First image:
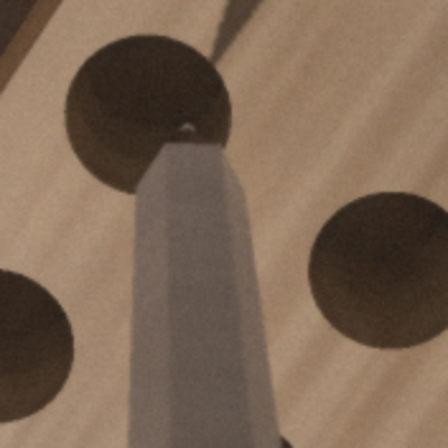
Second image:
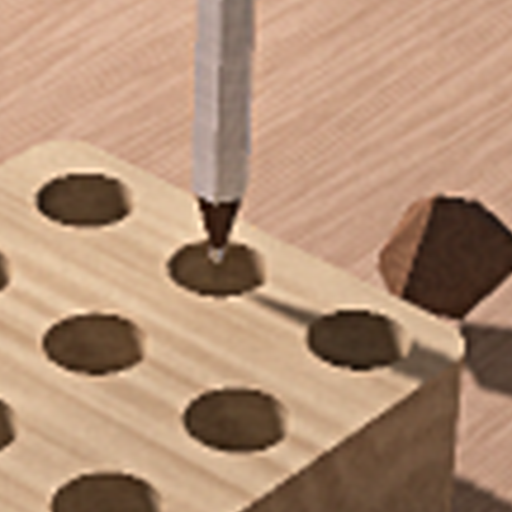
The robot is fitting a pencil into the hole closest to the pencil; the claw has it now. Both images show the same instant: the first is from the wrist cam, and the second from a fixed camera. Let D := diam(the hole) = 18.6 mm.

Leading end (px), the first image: (187, 128)
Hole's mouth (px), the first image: (148, 116)
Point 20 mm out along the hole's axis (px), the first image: (137, 189)
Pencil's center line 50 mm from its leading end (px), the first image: (200, 362)
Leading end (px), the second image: (217, 261)
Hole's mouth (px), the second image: (218, 268)
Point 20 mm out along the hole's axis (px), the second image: (221, 175)
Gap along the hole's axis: 4.4 mm
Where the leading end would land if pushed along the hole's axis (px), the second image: (216, 282)
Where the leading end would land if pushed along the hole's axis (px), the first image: (188, 114)

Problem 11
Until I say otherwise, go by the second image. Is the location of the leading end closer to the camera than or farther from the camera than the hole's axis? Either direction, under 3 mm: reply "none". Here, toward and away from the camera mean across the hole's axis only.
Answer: Closer

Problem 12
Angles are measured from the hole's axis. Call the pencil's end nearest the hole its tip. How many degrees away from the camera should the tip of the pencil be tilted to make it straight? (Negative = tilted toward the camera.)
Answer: -3°

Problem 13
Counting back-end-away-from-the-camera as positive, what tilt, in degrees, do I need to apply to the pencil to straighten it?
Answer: 3 degrees

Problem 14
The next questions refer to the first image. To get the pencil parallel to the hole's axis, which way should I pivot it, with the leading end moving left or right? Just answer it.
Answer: Right

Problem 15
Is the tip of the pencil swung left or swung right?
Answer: It's swung left.
